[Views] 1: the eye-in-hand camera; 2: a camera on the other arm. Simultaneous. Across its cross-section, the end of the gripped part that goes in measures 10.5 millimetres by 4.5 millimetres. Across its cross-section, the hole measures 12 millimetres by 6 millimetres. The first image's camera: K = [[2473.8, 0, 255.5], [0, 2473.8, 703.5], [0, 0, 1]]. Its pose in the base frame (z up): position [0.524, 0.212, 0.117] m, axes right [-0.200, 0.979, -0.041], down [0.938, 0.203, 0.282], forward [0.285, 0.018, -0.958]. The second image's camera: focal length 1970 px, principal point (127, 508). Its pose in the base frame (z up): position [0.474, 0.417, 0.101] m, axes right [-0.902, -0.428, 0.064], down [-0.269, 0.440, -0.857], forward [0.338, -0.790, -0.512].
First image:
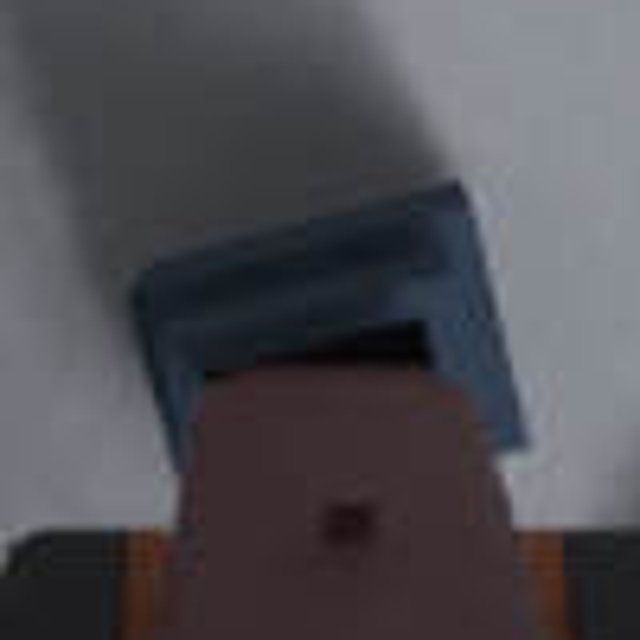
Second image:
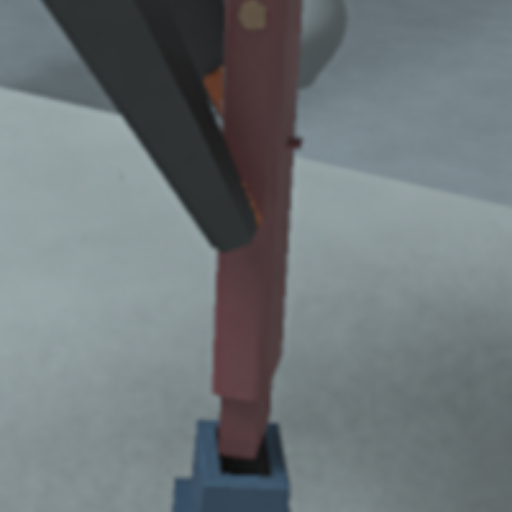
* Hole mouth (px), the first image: (327, 401)
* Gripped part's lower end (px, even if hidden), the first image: (333, 407)
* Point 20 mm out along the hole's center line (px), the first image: (321, 472)
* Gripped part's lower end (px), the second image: (244, 437)
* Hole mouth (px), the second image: (242, 451)
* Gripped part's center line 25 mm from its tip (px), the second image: (253, 250)
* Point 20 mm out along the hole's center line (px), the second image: (258, 304)
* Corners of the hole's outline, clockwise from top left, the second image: (215, 426), (263, 429), (270, 476), (221, 474)
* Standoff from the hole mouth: 2.2 mm
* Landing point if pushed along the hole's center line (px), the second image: (242, 452)
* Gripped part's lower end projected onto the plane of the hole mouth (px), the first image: (334, 400)
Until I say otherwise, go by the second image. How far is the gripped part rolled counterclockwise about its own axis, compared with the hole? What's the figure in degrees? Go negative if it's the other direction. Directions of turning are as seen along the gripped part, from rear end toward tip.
-15
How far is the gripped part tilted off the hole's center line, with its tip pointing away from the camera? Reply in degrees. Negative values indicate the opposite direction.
1
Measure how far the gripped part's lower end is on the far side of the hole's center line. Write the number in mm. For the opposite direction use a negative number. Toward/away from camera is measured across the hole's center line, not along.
-0.4
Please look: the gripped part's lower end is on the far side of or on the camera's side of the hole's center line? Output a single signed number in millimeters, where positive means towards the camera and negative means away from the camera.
0.4
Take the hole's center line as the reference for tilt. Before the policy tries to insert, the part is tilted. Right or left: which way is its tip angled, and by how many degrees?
Right, 3 degrees
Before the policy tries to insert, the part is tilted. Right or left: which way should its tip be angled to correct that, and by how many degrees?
Left, 3 degrees
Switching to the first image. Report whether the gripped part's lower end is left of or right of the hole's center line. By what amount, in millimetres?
0.4 mm right
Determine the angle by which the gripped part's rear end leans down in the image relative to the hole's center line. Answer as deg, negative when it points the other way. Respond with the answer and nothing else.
3
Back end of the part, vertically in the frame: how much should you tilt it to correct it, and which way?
3°, up
